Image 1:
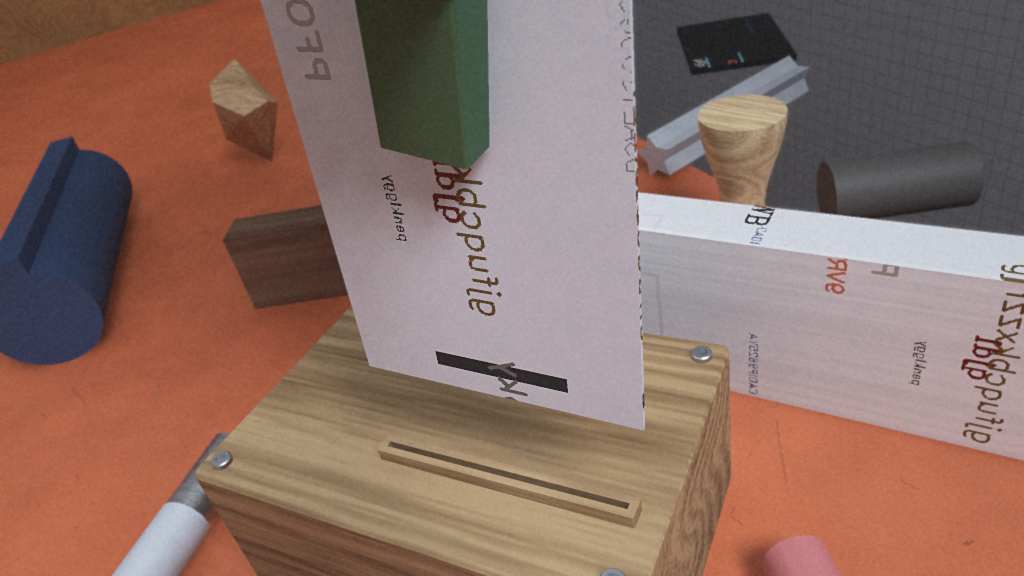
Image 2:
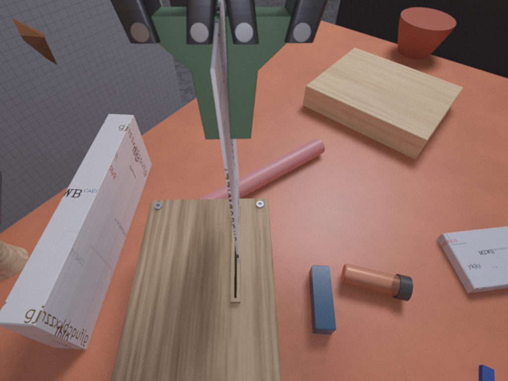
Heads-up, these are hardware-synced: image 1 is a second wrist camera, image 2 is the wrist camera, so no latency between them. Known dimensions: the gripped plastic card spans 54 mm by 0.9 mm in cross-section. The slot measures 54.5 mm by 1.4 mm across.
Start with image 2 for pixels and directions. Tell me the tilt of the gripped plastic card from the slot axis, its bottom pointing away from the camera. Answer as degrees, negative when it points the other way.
-3
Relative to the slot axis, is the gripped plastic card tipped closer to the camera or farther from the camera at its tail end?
farther
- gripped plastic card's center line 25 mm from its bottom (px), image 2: [234, 176]
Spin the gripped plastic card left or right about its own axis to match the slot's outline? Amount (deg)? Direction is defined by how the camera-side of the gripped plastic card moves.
1° left
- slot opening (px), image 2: [235, 246]
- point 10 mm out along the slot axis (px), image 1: [489, 438]
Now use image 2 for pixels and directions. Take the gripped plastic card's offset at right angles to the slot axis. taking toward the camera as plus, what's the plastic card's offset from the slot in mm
-5.6 mm
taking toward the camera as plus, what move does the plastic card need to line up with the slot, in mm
+5.6 mm
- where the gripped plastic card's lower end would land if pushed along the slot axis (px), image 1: [520, 486]
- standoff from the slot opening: 25.0 mm
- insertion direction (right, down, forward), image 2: [-0.02, 0.61, 0.79]
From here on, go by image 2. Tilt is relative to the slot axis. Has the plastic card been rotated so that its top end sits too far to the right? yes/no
no
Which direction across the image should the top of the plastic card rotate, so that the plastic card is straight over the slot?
Right
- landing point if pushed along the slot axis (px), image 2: [239, 237]
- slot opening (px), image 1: [499, 472]
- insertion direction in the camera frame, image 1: [0.18, 0.80, 0.57]
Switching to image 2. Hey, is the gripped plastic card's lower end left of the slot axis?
no
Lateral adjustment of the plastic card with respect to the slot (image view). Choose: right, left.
Left
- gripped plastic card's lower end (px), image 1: [496, 394]
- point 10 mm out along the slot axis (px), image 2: [235, 237]
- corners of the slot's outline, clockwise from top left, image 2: [234, 206], [237, 206], [236, 296], [234, 296]
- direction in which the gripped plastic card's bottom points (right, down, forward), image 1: [0.12, 0.82, 0.56]
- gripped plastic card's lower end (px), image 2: [238, 211]
